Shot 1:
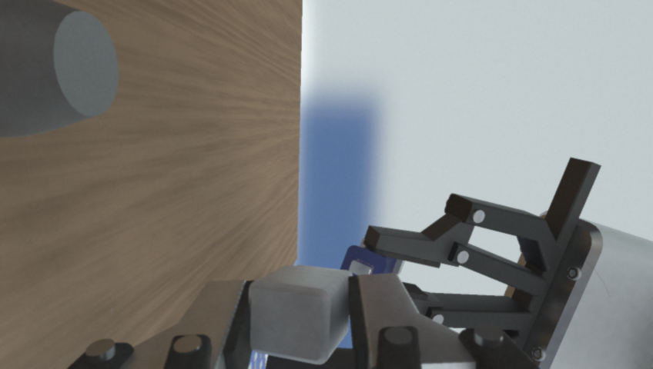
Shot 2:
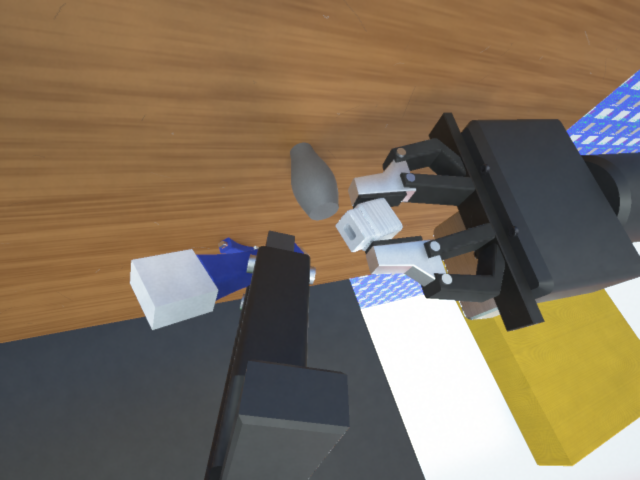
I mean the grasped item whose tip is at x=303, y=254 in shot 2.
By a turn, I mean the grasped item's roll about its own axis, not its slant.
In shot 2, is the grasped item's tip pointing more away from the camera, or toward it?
away
